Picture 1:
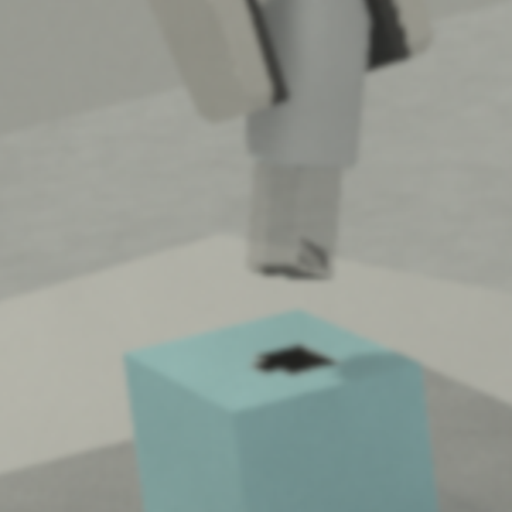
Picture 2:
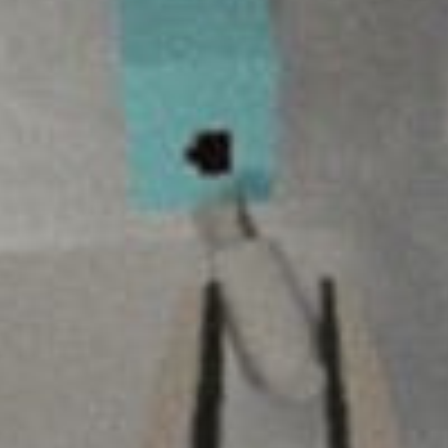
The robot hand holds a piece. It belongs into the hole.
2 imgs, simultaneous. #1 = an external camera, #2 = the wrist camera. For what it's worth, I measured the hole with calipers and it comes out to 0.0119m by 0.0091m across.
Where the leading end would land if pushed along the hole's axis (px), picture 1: (301, 363)
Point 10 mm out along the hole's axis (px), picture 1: (287, 288)
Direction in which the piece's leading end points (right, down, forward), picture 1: [-0.08, 0.99, 0.12]
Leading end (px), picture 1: (290, 272)
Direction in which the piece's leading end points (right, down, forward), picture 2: [-0.33, -0.67, 0.67]
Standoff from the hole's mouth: 13 mm
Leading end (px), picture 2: (219, 208)
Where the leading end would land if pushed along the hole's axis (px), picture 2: (214, 161)
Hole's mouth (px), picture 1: (296, 359)
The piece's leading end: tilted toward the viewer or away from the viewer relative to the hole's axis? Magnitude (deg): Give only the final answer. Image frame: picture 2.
Toward, 0.9°
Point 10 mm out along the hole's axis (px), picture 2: (218, 190)
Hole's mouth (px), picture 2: (214, 153)
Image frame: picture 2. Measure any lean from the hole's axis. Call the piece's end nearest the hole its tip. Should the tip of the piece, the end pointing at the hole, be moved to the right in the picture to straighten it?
Yes
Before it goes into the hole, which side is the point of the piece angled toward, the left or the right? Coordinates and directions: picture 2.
It's angled toward the left.
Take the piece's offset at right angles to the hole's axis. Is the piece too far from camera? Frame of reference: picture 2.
Yes
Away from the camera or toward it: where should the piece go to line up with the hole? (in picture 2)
Toward it
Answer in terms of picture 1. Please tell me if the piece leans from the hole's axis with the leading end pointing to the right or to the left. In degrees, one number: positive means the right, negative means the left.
-11.7
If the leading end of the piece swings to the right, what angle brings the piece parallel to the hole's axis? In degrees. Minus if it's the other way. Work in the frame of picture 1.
11.7
